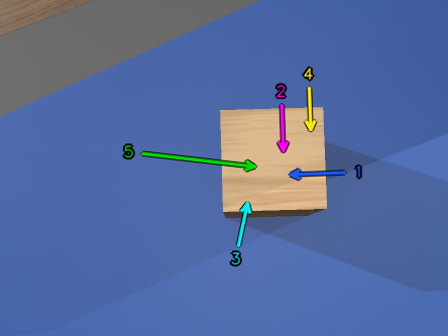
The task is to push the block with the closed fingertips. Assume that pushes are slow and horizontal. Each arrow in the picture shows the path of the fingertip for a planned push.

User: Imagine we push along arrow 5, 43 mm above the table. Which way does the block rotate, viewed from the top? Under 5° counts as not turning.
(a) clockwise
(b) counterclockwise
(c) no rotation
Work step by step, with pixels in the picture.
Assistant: The push goes from [143, 153] to [254, 166].
In the picture, it goes mostly right.
The center of mass is at [268, 168].
The push's line passes through the center of mass.
Pushing right, through the center of mass, slides it with almost no turn.
Answer: c
